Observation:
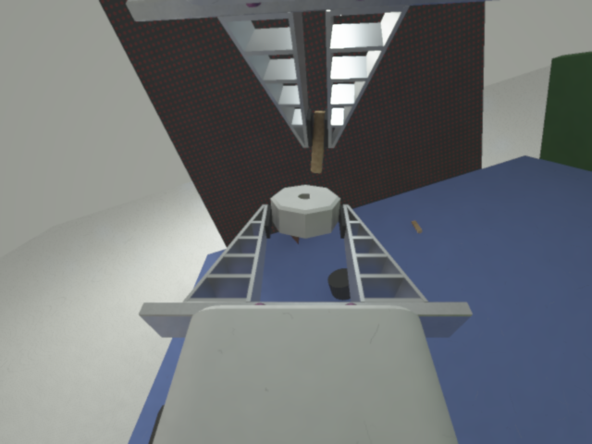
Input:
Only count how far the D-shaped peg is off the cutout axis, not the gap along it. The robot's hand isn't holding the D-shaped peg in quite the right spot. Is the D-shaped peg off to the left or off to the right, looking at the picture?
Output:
It's off to the right.
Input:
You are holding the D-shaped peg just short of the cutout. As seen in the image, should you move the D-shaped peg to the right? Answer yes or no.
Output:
No
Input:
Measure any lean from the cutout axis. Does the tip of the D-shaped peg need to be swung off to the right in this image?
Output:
Yes.
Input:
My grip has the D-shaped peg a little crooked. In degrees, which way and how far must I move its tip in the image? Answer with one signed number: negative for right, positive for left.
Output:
-3°
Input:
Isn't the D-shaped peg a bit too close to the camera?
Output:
No
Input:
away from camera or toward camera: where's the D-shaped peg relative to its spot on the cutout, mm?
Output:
away from camera, 8.9 mm
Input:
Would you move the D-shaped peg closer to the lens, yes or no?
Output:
Yes
